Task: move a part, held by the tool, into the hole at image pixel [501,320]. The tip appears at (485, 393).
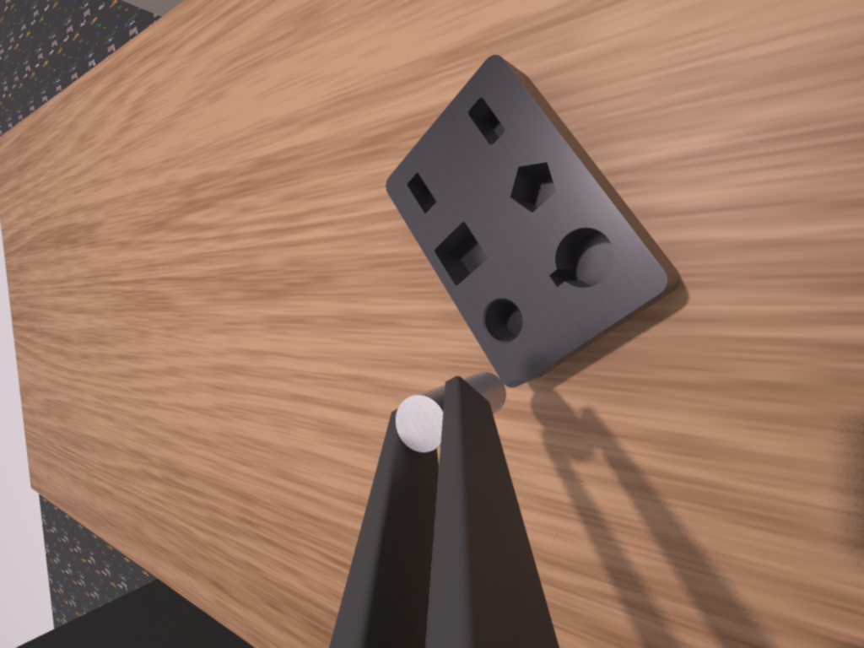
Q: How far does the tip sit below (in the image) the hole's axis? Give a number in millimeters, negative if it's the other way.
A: 26

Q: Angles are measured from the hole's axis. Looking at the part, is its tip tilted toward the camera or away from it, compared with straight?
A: away

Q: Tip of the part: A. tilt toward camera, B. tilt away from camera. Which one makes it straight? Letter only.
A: A

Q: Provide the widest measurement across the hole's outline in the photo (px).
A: 42 px

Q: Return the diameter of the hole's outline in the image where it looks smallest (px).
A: 37 px

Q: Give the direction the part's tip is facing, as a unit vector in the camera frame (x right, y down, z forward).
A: [0.44, -0.04, 0.89]

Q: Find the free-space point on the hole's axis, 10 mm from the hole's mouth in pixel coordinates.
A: (489, 322)

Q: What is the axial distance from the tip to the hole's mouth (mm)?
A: 23 mm

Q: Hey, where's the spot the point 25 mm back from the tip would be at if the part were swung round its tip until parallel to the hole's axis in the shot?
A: (448, 408)

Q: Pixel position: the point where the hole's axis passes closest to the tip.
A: (472, 325)

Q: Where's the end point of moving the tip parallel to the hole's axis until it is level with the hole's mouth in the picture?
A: (514, 381)
